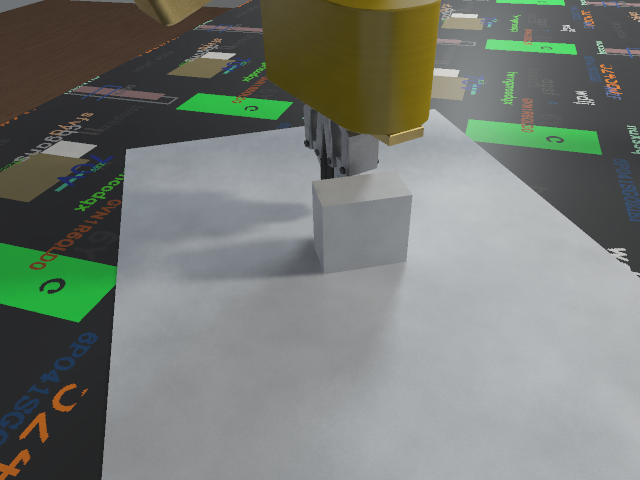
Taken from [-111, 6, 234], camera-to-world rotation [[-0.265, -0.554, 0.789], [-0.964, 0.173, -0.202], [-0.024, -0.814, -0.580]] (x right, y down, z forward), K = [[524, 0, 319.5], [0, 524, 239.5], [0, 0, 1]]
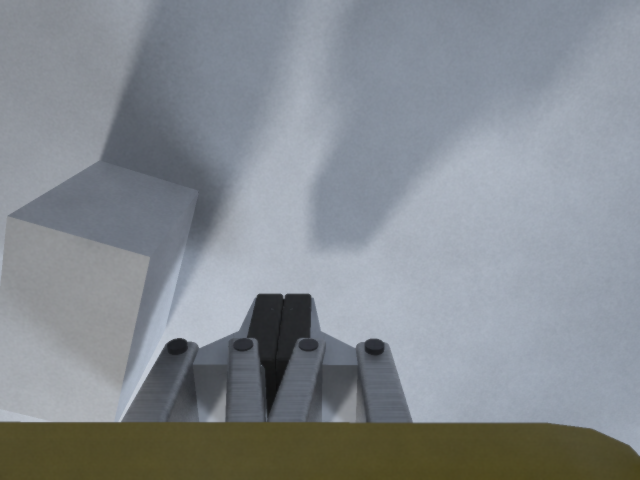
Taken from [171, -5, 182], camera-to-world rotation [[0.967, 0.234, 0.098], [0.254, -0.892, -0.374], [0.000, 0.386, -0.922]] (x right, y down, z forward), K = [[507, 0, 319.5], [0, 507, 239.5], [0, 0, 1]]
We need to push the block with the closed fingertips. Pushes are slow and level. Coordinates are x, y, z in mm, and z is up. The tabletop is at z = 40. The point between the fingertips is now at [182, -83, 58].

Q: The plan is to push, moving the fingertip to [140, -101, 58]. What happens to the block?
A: It slides, and turns clockwise by about 50° (seen from above).

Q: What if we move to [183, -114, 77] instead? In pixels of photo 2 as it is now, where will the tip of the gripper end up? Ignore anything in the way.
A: [260, 457]

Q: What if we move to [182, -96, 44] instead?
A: [278, 335]

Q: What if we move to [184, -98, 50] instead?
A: [283, 353]
